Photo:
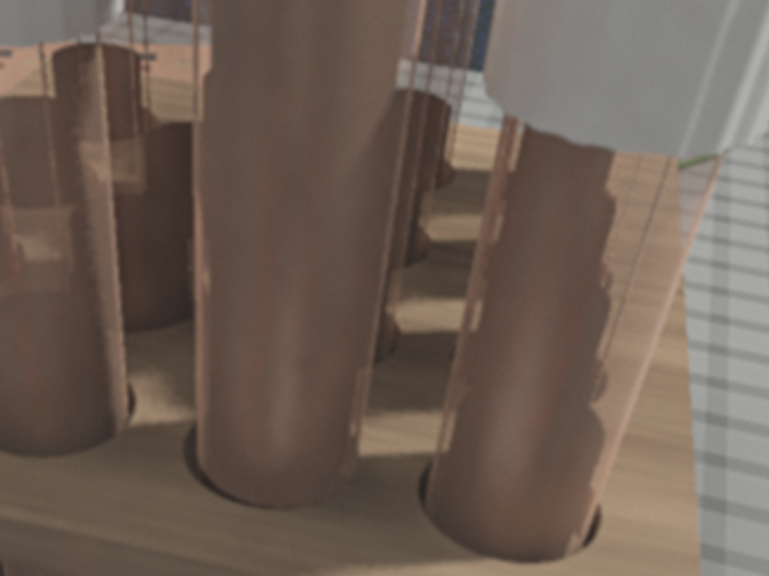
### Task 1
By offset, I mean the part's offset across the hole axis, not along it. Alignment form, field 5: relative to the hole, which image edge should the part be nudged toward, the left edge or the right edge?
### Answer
Left edge

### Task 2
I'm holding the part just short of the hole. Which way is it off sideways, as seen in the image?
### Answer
Right.

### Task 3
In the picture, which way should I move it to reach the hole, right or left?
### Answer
left

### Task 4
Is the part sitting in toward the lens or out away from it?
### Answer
in

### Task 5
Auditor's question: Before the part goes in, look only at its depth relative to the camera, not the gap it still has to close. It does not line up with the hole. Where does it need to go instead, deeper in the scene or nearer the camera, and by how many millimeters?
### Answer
Deeper in the scene, 2.1 mm

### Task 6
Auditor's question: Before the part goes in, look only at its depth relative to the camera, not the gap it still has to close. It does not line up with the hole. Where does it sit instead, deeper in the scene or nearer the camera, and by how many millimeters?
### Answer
Nearer the camera, 2.1 mm

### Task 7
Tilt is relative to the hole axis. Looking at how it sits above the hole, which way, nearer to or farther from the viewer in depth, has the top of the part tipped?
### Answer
Toward the viewer
